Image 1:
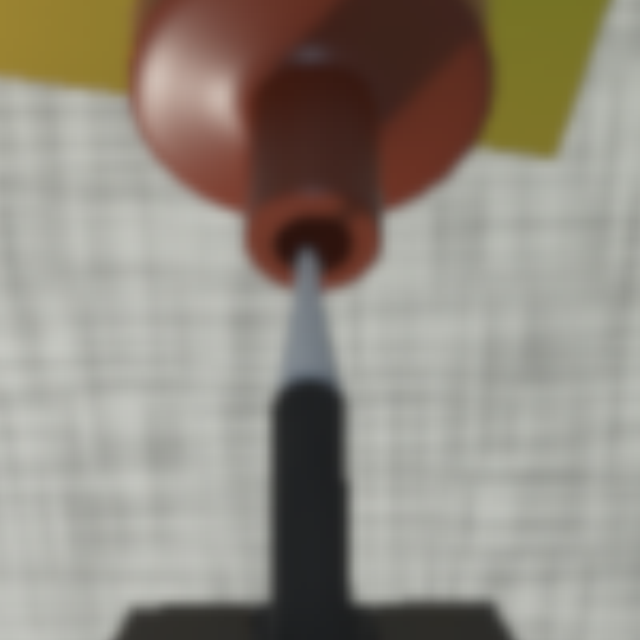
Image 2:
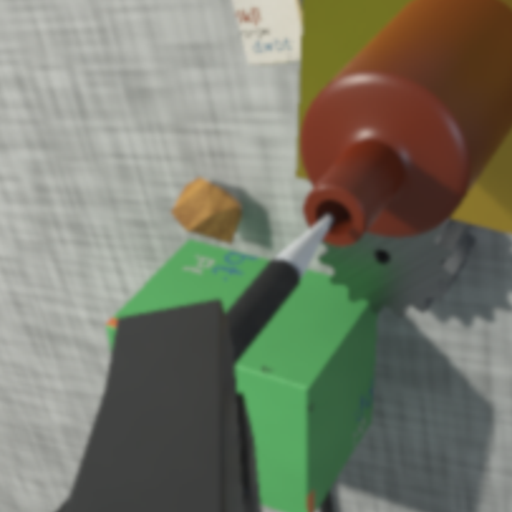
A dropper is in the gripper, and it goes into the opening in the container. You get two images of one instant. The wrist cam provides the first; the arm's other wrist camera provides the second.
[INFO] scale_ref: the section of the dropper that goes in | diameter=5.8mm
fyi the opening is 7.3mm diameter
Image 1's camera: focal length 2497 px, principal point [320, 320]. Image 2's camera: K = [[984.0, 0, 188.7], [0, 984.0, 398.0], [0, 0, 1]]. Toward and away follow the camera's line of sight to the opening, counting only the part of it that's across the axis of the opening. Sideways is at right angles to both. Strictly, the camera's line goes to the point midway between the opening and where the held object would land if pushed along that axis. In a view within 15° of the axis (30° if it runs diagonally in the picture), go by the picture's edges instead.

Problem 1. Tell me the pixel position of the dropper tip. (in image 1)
[306, 257]
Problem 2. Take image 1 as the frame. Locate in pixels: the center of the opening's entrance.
[314, 244]
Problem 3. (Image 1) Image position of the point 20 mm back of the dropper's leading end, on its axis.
[309, 422]
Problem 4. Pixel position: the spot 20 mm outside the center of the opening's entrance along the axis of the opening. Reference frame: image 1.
[316, 408]
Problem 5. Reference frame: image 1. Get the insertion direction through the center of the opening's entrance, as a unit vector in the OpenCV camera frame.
[-0.01, -0.68, 0.73]
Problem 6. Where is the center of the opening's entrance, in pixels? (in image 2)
[333, 217]
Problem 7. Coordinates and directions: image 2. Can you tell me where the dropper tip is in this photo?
[329, 218]
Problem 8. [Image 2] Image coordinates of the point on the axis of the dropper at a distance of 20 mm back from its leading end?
[277, 280]
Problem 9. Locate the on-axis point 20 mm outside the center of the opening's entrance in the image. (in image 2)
[283, 278]
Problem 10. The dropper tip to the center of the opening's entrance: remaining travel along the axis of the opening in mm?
1.6 mm
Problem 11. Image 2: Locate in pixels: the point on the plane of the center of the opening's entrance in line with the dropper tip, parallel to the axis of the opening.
[332, 214]
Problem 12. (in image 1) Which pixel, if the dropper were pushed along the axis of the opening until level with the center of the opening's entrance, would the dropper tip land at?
[306, 245]
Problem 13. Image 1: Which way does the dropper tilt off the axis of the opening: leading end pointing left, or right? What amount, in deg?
0.1° left
